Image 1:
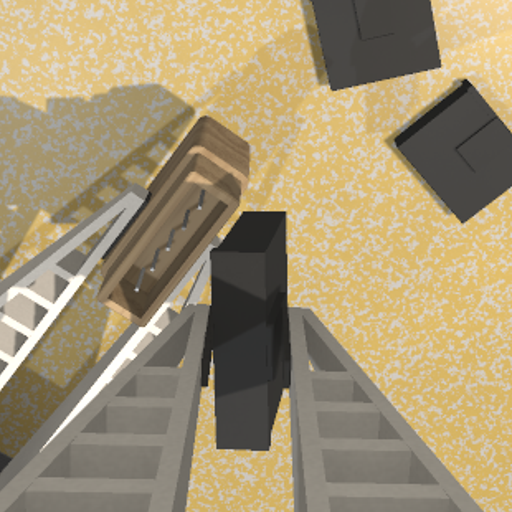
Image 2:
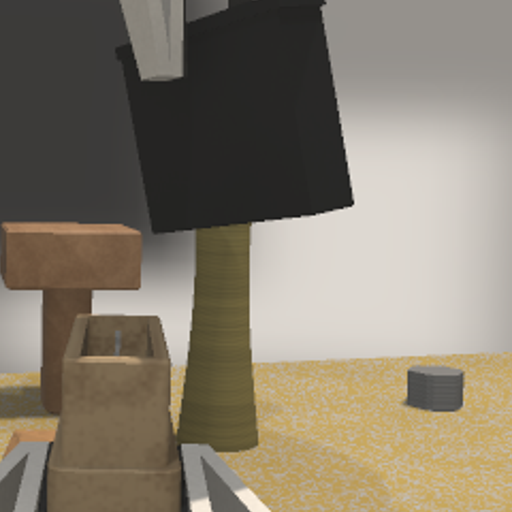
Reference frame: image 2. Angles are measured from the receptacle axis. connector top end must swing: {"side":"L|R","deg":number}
{"side":"R","deg":12}
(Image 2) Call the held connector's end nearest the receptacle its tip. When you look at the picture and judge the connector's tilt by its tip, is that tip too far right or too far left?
The tip is too far right.
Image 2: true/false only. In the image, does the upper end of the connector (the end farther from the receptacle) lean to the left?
true
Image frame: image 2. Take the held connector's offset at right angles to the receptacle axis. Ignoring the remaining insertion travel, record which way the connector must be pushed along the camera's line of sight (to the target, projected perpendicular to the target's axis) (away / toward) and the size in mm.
Toward, 12.6 mm
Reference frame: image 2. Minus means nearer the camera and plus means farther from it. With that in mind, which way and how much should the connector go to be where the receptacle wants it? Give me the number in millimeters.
-12.6 mm
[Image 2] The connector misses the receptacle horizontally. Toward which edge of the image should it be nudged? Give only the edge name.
left
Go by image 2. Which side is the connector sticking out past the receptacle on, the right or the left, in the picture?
right
